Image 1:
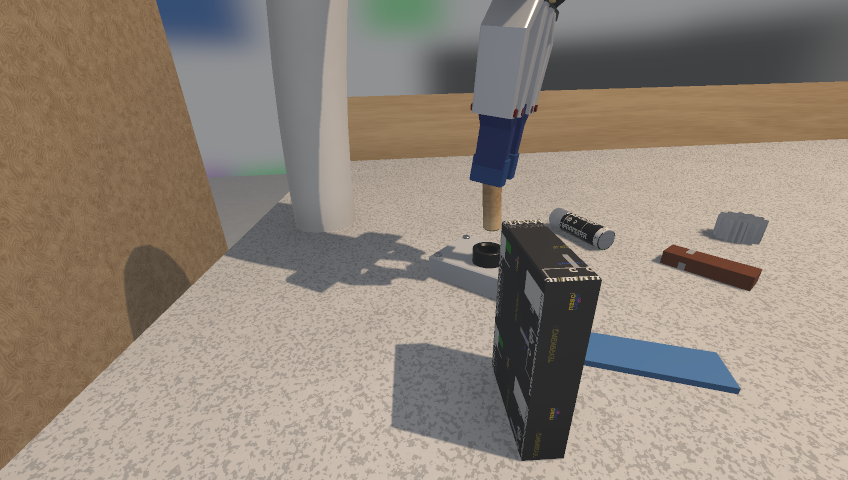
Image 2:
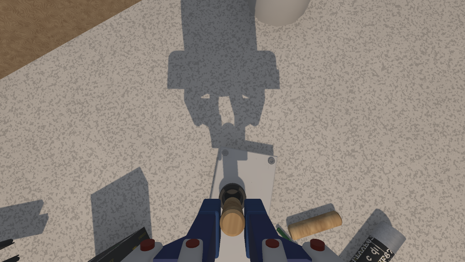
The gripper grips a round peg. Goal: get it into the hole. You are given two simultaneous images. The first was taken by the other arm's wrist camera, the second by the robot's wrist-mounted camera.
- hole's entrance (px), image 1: (488, 247)
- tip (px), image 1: (492, 229)
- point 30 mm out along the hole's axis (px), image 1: (490, 211)
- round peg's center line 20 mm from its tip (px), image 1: (492, 203)
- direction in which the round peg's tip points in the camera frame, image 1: [0.07, 0.92, 0.38]
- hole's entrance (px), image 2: (232, 198)
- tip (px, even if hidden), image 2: (232, 206)
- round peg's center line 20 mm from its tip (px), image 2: (232, 211)
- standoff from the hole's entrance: 1.62 cm
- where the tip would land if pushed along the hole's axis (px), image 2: (232, 201)
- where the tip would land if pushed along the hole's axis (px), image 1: (490, 248)

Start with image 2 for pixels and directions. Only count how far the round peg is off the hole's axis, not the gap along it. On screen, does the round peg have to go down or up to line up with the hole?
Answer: Up

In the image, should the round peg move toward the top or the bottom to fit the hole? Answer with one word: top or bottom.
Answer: top

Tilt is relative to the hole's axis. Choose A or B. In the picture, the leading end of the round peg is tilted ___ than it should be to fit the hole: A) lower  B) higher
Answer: A

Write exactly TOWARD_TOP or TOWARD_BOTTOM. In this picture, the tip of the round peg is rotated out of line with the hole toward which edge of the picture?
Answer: TOWARD_BOTTOM

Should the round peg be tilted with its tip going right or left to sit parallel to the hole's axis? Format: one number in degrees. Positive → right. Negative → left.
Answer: 0

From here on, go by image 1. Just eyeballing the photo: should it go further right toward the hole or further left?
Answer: It should go further left.

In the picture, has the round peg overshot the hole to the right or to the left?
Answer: It has overshot to the right.
